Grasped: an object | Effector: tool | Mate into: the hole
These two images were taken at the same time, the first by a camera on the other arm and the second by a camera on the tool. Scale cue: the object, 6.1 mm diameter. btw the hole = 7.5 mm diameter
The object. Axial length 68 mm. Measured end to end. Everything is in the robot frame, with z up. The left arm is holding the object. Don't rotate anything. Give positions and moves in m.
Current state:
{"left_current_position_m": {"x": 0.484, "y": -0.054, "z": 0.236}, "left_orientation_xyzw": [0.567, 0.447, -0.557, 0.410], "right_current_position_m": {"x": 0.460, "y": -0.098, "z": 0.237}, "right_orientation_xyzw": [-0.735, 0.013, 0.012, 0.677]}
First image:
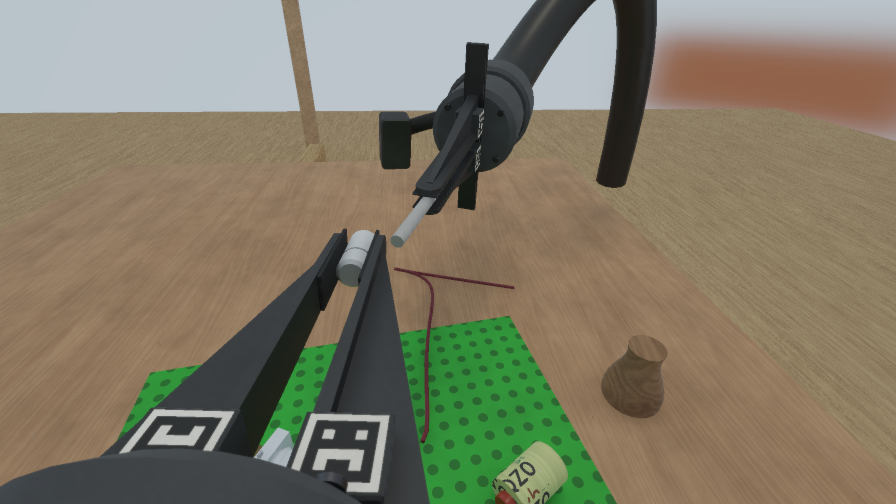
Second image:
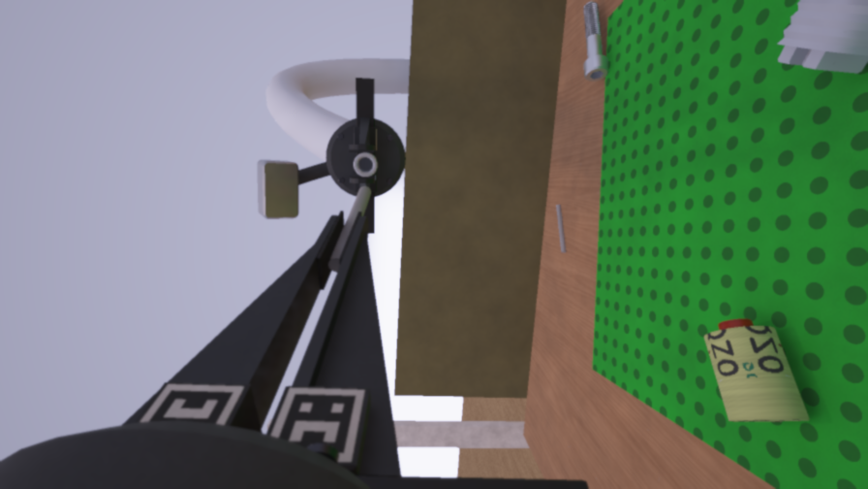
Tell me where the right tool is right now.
{"x": 0.460, "y": -0.098, "z": 0.237}
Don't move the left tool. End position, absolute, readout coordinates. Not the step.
{"x": 0.484, "y": -0.054, "z": 0.236}
